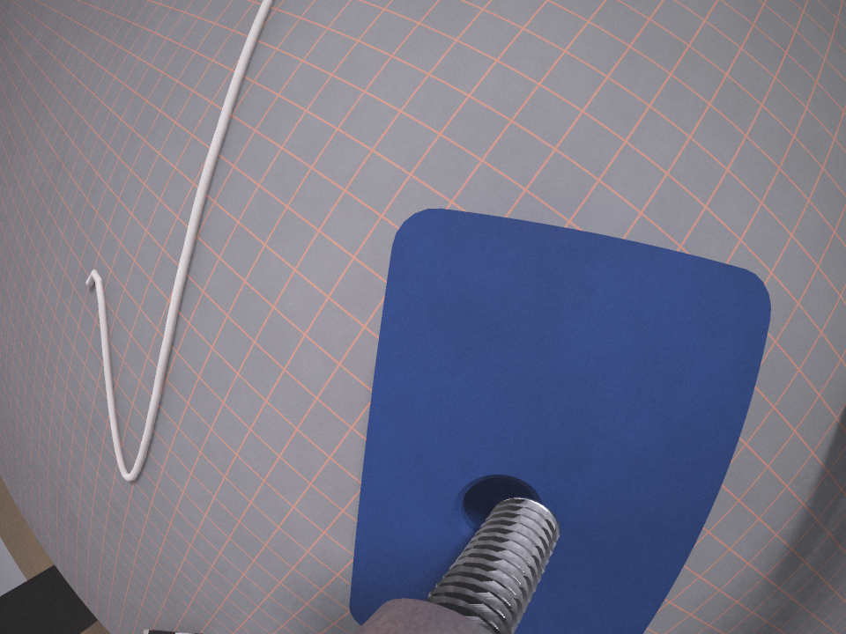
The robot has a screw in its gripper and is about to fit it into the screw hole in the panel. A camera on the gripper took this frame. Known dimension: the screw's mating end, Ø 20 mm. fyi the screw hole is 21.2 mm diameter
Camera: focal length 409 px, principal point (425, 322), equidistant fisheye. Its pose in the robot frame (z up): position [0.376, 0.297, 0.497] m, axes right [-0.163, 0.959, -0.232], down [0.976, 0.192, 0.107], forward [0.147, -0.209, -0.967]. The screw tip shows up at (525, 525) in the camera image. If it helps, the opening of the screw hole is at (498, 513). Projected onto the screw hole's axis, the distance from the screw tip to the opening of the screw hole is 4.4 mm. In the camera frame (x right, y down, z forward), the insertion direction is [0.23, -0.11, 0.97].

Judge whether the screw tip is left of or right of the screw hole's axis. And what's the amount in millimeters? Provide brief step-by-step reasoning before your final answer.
Tip at (525, 525), screw hole at (498, 513)
Gap along the axis ≈ 4.4 mm
Pushed straight in, it lands at (525, 516)
Its miss has a component of 27.4 px right
Scale that way ≈ 3.61 px/mm
Offset = 27.4 / 3.61 = 7.6 mm
Answer: right, 7.6 mm
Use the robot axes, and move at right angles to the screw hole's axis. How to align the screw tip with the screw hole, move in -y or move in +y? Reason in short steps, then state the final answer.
Move right ≈ -7.6 mm, along [-0.18, 0.98, 0.00]
Move away from the camera ≈ -0.4 mm, along [0.98, 0.18, 0.00]
y: -7.6 × 0.98 + -0.4 × 0.18 = -7.5 mm
Answer: -y
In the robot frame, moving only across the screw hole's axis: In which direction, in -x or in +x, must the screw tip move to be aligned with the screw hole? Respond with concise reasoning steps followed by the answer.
Move right ≈ -7.6 mm, along [-0.18, 0.98, 0.00]
Move away from the camera ≈ -0.4 mm, along [0.98, 0.18, 0.00]
x: -7.6 × -0.18 + -0.4 × 0.98 = 1.0 mm
Answer: +x
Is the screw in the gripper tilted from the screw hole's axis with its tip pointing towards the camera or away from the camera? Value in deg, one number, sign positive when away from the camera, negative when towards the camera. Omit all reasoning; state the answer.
-5
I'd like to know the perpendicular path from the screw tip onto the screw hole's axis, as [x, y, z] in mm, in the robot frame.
[1.0, -7.5, 0.0]
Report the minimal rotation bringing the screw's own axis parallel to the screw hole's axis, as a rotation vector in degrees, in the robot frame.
[-16, -8, 0]
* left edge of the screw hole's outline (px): (460, 510)
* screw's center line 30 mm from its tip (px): (478, 603)
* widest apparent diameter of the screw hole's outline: 76 px
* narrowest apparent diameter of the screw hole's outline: 62 px
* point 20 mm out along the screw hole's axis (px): (491, 557)
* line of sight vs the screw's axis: 42°
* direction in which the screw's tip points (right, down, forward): [0.50, -0.18, 0.84]
